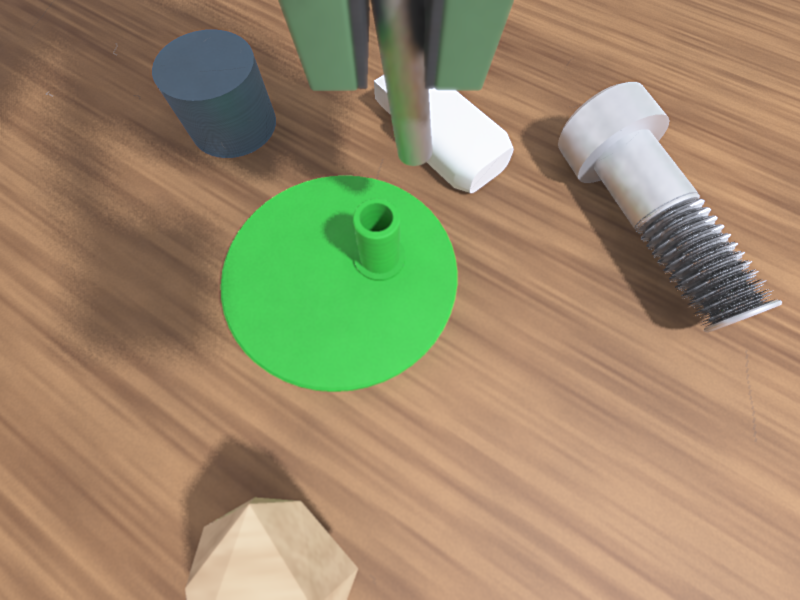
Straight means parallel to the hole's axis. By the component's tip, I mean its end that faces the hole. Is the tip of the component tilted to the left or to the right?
The tip is tilted to the right.
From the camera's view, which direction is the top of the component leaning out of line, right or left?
Left
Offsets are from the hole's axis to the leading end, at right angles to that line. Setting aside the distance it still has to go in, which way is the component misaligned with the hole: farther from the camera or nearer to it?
Farther
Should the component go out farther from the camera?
No
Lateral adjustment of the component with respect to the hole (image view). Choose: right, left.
Left
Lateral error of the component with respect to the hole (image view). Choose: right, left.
Right
